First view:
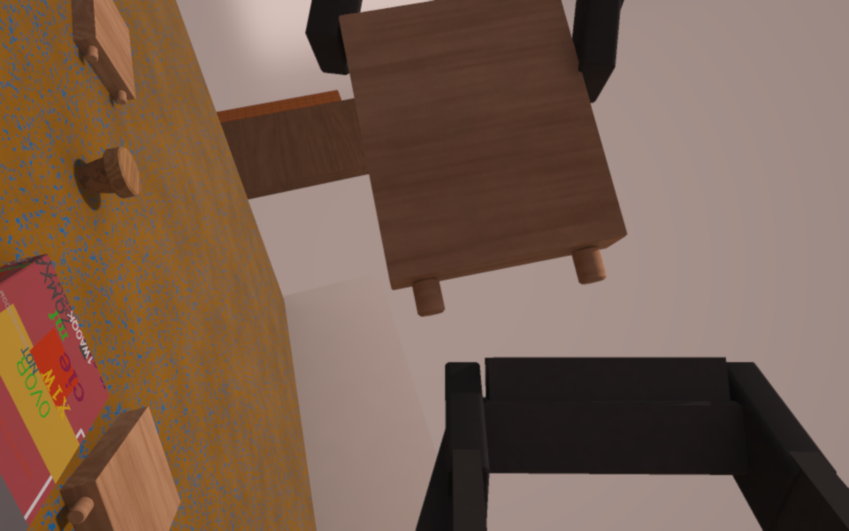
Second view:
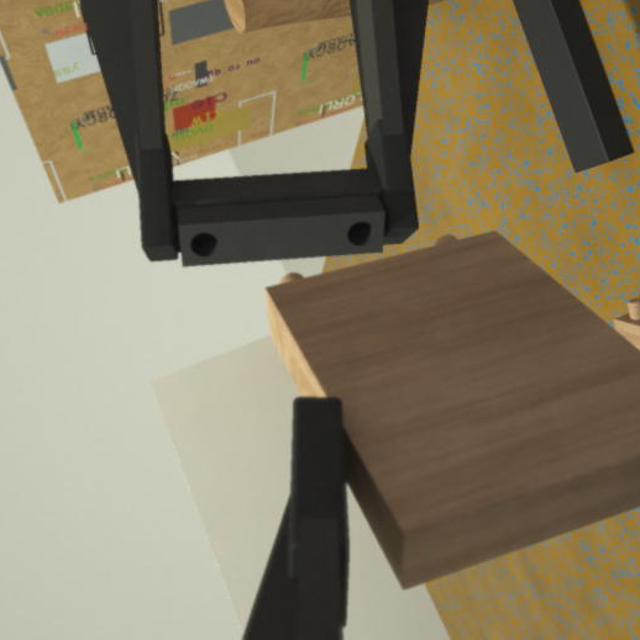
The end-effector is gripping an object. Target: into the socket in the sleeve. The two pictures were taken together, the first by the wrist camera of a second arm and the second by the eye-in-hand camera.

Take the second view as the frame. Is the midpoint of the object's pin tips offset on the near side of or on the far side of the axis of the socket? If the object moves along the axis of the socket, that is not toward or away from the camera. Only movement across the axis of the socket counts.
Far side
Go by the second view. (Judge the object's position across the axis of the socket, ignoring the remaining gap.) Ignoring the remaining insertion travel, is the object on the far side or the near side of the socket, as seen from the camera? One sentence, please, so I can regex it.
It is on the far side.
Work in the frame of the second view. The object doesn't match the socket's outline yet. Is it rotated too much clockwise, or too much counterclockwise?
It's rotated too much counterclockwise.
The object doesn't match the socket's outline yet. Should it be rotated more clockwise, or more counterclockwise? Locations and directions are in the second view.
It should be rotated more clockwise.
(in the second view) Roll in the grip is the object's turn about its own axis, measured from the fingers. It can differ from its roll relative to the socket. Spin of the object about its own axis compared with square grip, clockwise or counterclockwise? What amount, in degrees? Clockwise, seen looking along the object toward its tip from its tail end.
4° counterclockwise
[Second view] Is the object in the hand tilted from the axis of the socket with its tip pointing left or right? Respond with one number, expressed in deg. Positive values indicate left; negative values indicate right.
11
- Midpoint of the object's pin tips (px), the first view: [513, 297]
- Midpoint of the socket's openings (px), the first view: [598, 357]
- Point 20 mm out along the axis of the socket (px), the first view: [593, 271]
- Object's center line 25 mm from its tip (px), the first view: [489, 198]
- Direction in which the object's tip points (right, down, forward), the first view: [0.20, 0.96, -0.18]
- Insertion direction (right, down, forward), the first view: [0.00, 0.98, -0.18]
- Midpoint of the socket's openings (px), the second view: [283, 239]
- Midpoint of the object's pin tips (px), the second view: [369, 263]
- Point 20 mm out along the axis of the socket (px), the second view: [293, 281]
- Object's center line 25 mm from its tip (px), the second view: [417, 322]
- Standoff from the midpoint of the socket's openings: 14 mm
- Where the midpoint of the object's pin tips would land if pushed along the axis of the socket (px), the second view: [357, 235]
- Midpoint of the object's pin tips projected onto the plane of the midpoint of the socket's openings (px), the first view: [515, 357]
